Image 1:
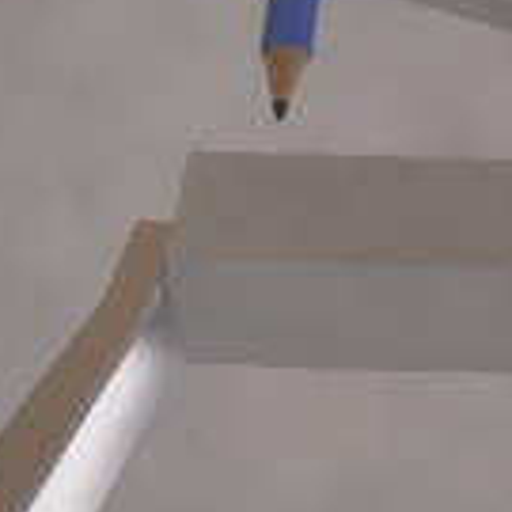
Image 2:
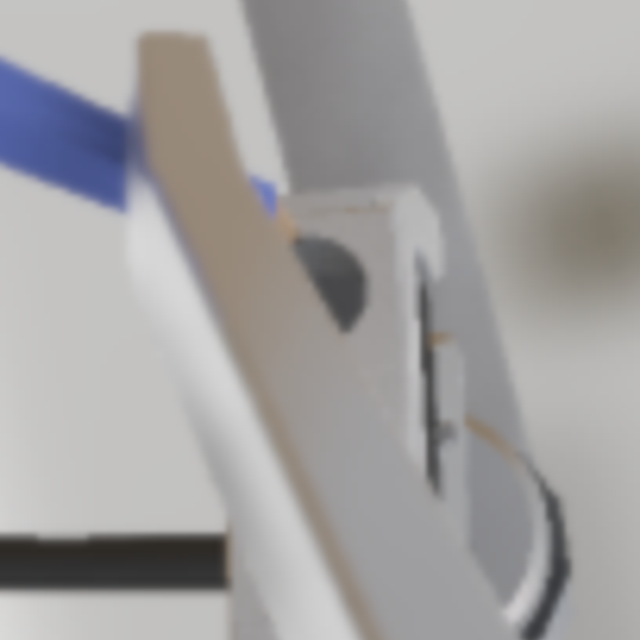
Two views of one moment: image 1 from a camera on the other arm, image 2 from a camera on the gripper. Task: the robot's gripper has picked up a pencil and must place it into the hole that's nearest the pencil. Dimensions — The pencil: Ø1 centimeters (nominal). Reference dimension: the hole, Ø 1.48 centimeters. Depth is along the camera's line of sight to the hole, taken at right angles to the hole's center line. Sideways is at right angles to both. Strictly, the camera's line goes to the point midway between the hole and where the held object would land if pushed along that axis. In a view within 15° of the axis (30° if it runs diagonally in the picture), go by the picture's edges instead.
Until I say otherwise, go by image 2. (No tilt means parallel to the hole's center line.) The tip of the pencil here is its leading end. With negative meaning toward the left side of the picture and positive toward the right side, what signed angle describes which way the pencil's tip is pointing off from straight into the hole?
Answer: +18°
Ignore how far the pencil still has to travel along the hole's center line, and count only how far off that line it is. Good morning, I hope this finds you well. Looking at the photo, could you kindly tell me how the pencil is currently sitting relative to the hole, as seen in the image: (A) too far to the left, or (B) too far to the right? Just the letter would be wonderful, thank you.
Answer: B
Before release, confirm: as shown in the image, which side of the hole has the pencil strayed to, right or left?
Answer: Right
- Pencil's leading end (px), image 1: [278, 120]
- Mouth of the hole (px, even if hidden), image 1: [265, 204]
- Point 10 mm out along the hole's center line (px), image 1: [271, 164]
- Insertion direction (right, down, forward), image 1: [-0.01, 0.60, -0.80]
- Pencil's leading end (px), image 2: [300, 238]
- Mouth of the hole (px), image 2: [311, 291]
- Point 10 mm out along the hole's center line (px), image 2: [299, 273]
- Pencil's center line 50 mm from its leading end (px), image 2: [44, 131]
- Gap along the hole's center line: 25 mm
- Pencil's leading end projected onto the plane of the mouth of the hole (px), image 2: [329, 288]
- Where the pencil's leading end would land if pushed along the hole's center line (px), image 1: [264, 215]
